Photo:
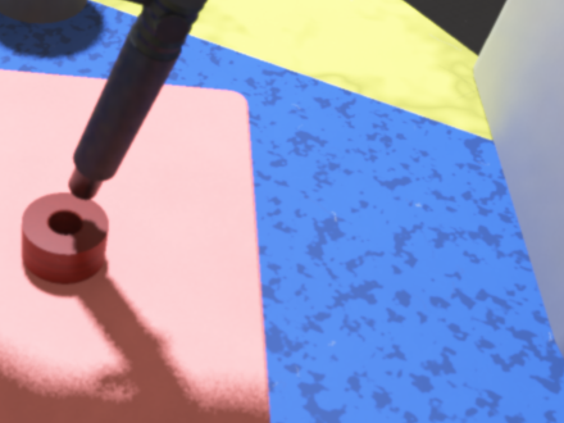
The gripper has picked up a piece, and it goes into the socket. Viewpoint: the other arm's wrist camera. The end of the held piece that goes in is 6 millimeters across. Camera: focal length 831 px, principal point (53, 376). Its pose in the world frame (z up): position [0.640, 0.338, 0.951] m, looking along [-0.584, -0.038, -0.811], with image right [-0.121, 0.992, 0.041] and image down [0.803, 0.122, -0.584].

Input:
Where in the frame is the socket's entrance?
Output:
(65, 222)

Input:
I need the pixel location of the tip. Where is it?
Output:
(82, 187)

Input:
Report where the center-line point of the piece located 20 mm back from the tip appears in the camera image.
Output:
(118, 114)

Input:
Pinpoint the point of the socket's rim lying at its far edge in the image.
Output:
(66, 210)

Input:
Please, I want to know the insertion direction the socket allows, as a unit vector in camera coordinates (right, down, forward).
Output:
[-0.04, 0.58, 0.81]

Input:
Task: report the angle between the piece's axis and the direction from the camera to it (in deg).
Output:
43°

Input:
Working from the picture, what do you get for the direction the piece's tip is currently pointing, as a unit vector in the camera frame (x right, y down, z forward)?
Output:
[-0.28, 0.42, 0.86]

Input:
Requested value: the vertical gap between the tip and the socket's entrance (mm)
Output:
8 mm

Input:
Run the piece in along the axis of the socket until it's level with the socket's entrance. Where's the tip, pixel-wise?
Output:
(79, 217)

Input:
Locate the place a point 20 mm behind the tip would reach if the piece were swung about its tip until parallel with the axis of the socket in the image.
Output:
(90, 97)

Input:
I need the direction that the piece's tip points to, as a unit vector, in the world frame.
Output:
[-0.13, -0.26, -0.96]

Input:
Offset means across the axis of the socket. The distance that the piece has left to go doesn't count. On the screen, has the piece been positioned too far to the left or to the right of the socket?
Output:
It has been positioned too far to the right.

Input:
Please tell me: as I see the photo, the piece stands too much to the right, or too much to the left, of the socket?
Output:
Too much to the right

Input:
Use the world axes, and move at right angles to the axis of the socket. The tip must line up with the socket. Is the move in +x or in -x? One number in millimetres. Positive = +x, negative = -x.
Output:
2

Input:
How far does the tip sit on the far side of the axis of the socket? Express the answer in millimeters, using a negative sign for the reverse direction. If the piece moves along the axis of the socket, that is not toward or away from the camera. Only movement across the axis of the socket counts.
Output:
2

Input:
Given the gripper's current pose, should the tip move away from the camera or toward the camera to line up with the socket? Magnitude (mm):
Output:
toward, 2 mm

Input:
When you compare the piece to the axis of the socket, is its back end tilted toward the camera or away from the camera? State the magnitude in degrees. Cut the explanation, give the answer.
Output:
toward, 8°

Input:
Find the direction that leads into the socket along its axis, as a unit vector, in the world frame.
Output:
[0.00, 0.00, -1.00]
